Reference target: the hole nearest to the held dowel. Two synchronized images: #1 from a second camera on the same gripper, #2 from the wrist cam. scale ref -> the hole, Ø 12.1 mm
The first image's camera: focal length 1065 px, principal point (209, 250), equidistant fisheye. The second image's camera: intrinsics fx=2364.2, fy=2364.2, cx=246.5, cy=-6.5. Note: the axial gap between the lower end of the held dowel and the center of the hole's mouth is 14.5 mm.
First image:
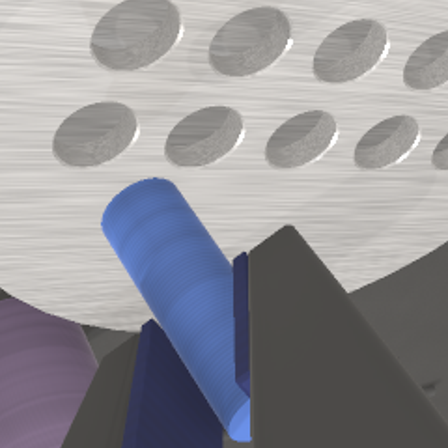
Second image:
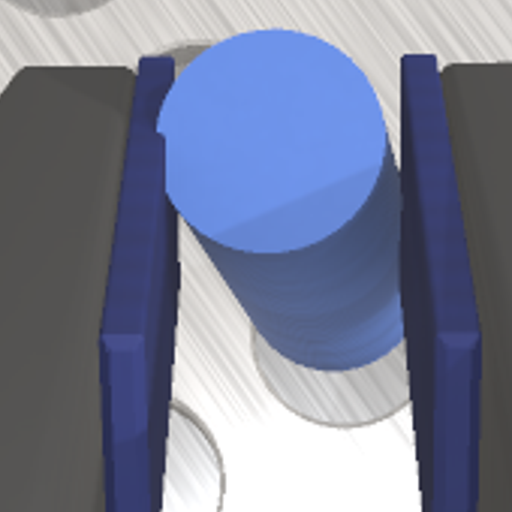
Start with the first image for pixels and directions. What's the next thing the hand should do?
Swing the held dowel's tail end 6.4° to the left, pivoting on its tip. Shift the held dowel 1.2 mm to the left and 0.6 mm nearer to the camera. Then slide it straight in.
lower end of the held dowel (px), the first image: (140, 211)
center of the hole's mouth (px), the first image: (96, 136)
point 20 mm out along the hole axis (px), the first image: (145, 243)
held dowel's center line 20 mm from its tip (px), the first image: (213, 321)
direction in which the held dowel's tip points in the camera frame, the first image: [-0.47, -0.68, 0.56]
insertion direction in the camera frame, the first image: [-0.37, -0.74, 0.56]
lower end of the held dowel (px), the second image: (334, 281)
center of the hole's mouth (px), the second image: (343, 333)
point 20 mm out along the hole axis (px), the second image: (350, 281)
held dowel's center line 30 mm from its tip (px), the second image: (278, 159)
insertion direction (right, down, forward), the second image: [0.02, 0.29, 0.96]
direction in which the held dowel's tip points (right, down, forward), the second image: [0.13, 0.32, 0.94]
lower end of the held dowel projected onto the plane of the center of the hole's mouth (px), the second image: (330, 318)
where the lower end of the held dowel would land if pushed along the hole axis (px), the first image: (105, 136)
